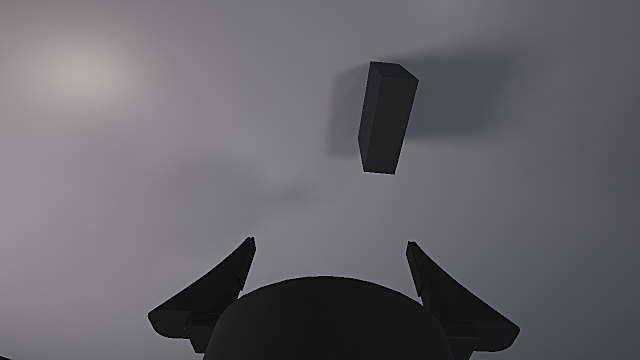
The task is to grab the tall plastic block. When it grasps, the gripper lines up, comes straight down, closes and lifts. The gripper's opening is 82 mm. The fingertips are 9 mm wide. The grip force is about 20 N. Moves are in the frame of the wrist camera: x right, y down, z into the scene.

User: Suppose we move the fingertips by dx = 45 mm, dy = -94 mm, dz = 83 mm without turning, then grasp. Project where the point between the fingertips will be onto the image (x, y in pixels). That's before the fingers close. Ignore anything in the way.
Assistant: [380, 110]

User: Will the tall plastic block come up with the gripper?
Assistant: Yes.
